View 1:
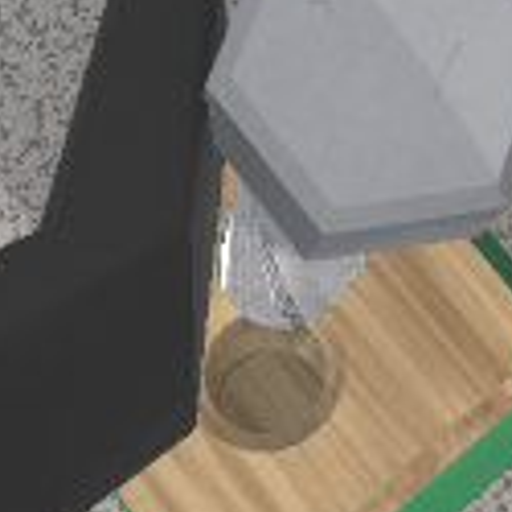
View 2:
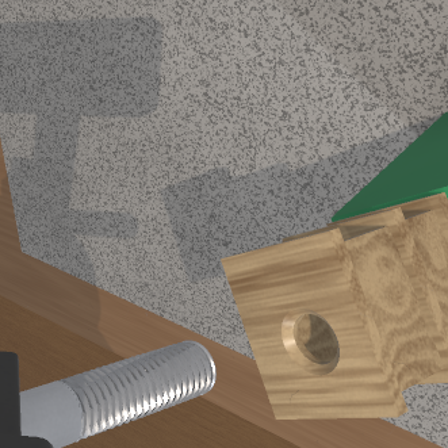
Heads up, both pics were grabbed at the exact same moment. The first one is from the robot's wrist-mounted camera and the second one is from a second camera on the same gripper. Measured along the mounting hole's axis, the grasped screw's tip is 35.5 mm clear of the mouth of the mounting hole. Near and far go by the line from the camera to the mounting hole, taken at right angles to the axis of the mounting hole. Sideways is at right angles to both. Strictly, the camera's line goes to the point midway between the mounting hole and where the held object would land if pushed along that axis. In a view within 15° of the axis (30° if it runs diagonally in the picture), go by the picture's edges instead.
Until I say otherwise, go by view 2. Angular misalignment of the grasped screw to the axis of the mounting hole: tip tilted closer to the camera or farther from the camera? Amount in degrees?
farther, 6°
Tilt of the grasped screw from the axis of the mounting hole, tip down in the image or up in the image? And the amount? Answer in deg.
down, 3°
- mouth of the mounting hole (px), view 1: (264, 368)
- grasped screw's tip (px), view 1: (282, 261)
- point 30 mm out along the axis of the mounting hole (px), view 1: (252, 318)
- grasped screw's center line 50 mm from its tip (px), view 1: (343, 148)
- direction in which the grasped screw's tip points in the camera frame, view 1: [-0.16, 0.32, 0.93]
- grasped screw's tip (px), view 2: (196, 366)
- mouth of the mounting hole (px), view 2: (309, 341)
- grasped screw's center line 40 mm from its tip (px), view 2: (58, 413)
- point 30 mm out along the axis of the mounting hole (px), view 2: (224, 379)
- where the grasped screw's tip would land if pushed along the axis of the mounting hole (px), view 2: (298, 323)
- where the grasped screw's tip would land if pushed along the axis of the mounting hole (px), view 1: (292, 327)
